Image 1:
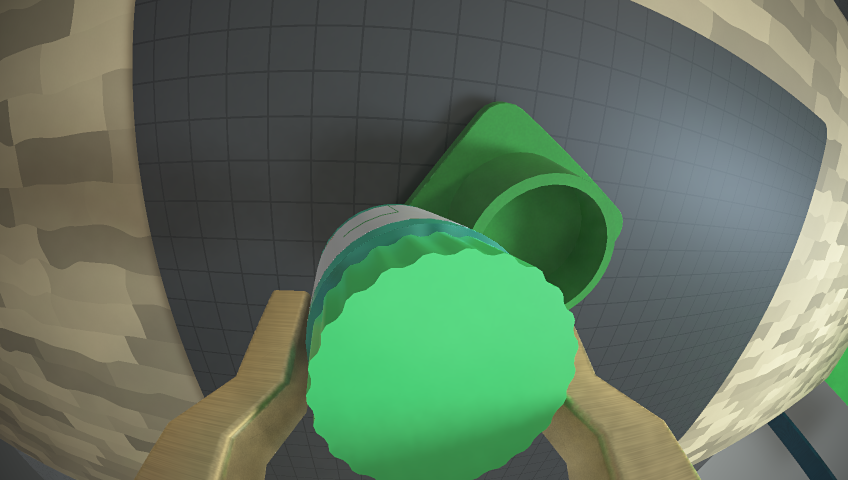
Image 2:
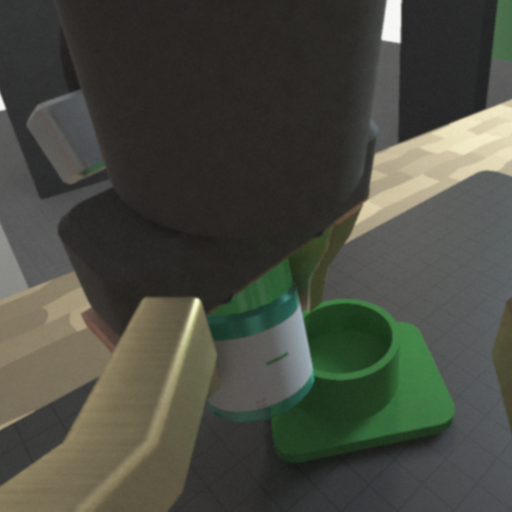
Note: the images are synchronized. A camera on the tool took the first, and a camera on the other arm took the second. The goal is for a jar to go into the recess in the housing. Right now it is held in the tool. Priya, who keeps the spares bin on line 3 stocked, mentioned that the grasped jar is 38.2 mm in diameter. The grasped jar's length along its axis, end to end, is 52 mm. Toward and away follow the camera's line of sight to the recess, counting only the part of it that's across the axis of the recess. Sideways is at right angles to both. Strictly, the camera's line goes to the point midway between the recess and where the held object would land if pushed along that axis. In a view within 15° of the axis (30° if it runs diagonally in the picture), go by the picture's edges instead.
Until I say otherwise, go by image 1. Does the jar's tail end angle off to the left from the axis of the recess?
No

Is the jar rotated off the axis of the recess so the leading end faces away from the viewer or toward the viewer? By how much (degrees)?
Away, 11 degrees

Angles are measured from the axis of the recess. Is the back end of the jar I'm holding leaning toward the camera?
Yes.
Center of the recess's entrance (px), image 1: (545, 255)
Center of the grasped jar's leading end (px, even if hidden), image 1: (392, 278)
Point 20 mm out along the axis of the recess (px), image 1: (577, 293)
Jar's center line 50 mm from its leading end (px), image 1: (451, 384)
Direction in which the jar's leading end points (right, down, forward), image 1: [-0.23, -0.17, 0.96]
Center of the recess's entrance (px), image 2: (342, 335)
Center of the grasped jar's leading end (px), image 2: (263, 391)
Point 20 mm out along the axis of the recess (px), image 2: (340, 298)
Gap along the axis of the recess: 5.0 mm
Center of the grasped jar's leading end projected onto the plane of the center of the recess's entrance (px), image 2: (264, 401)
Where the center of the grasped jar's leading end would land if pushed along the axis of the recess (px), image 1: (391, 268)

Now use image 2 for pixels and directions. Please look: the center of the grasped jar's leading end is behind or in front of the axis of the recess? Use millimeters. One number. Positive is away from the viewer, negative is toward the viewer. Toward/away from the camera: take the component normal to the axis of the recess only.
-29.4

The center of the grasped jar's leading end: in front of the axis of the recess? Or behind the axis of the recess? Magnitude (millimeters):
In front, 29.4 mm
